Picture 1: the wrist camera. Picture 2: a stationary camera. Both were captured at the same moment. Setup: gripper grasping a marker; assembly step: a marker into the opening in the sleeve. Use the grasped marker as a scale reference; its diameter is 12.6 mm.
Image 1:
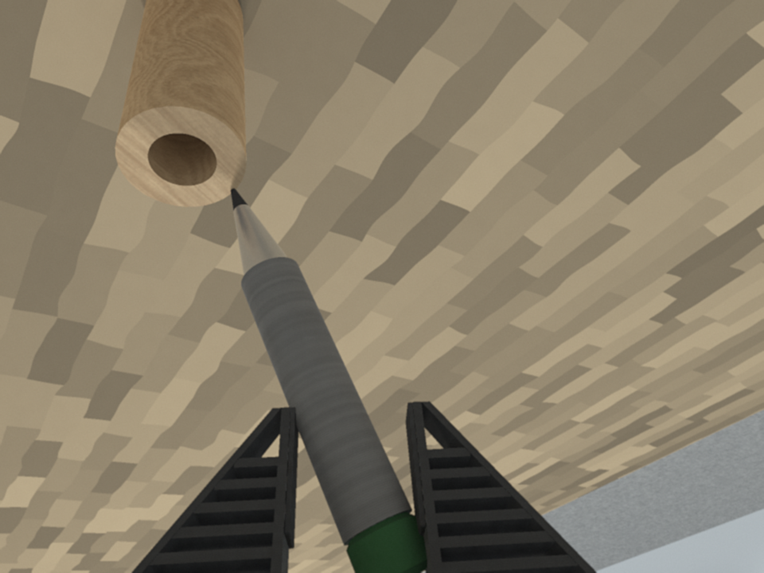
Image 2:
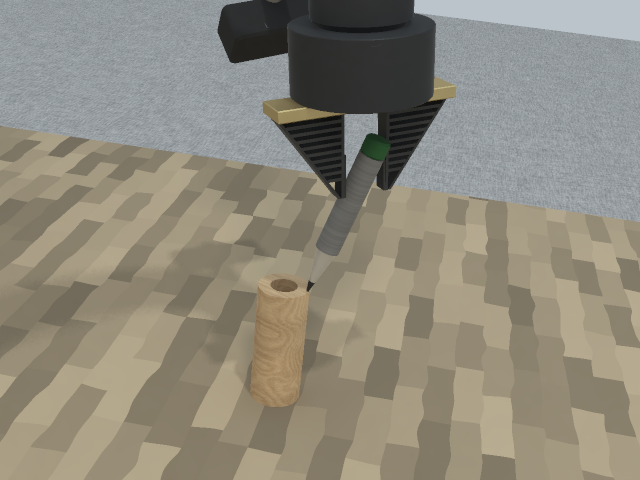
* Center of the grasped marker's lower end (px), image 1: (233,190)
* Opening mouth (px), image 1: (182,160)
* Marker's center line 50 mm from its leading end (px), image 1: (312,374)
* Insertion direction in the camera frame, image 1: [-0.16, -0.77, 0.62]
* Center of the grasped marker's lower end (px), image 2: (307,291)
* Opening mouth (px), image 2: (284,285)
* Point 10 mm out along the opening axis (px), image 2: (285,268)
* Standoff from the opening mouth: 0.3 mm
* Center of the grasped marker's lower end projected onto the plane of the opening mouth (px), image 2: (307,291)
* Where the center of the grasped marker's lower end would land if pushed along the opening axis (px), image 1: (233,189)
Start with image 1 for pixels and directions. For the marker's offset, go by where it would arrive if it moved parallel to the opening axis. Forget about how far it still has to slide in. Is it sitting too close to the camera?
No
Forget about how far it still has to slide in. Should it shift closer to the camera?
Yes
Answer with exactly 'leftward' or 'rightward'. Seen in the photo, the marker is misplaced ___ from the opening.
rightward
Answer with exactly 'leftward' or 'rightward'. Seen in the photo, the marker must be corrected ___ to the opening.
leftward
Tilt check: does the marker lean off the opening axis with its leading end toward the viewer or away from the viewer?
Toward
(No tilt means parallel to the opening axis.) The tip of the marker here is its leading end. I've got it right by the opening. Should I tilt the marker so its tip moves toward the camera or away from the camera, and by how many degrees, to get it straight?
Tip away from the camera, 3°
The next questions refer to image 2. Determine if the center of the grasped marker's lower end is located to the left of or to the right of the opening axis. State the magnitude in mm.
Right, 12.1 mm
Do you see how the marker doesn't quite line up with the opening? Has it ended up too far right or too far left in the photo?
It's ended up too far right.
